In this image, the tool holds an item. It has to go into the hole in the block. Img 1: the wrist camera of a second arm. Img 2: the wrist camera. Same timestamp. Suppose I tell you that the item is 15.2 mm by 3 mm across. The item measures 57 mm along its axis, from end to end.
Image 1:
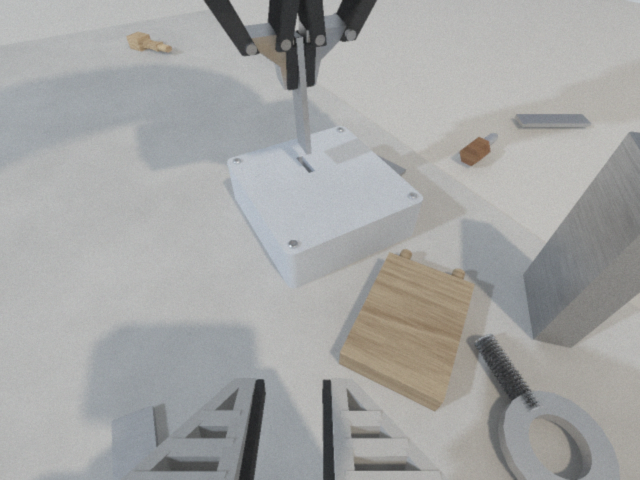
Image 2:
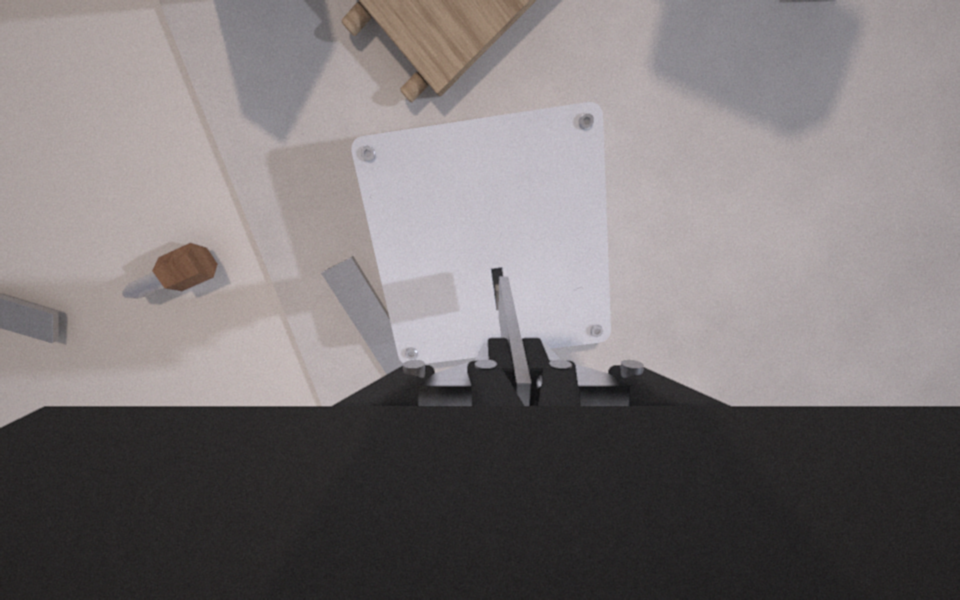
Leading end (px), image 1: [304, 148]
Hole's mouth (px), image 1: [305, 164]
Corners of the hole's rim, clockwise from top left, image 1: [296, 157], [302, 155], [315, 170], [309, 172]
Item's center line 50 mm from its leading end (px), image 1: [295, 51]
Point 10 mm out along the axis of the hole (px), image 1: [305, 149]
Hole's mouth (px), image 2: [499, 289]
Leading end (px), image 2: [503, 296]
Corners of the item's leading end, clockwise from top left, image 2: [499, 276], [508, 276], [506, 316], [498, 316]
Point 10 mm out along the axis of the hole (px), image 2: [500, 298]
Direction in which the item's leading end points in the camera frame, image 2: [-0.02, -0.44, 0.90]
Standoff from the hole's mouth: 12.1 mm
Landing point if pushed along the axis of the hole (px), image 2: [501, 285]
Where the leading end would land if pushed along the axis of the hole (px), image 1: [305, 165]

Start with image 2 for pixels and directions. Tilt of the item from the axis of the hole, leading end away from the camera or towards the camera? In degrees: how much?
Towards, 6°

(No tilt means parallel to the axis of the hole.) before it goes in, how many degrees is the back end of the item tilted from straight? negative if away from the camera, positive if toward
-6°

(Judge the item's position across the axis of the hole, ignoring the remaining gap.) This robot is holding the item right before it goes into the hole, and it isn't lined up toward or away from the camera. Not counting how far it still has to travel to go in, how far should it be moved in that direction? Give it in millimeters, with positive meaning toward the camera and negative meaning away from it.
-1.4 mm

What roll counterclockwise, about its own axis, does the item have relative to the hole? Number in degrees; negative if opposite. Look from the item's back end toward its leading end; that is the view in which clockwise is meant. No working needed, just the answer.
-8

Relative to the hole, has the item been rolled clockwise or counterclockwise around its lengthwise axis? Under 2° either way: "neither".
Clockwise

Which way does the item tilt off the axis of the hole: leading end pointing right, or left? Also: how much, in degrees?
Left, 1°

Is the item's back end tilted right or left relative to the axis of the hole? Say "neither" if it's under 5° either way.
neither

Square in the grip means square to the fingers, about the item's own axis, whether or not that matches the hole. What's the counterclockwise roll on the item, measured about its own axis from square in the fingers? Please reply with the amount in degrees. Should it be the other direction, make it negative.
0

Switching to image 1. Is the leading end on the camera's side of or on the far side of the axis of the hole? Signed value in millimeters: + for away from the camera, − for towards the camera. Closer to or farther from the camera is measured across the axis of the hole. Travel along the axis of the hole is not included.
-1.7
